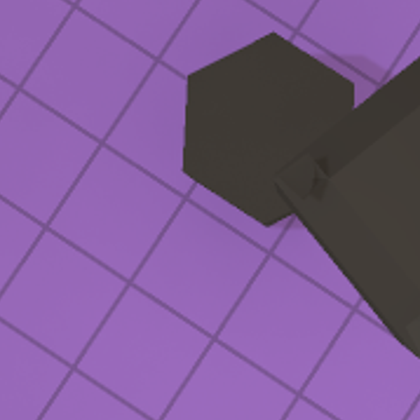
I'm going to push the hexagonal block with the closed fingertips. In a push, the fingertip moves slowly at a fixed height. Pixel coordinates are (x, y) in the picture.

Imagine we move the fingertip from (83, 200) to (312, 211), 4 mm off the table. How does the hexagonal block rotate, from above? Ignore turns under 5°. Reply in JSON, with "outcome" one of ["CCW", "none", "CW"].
{"outcome": "CCW"}

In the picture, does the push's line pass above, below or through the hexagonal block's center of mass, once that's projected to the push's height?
Below it

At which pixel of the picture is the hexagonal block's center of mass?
(270, 134)

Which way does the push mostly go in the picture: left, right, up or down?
right
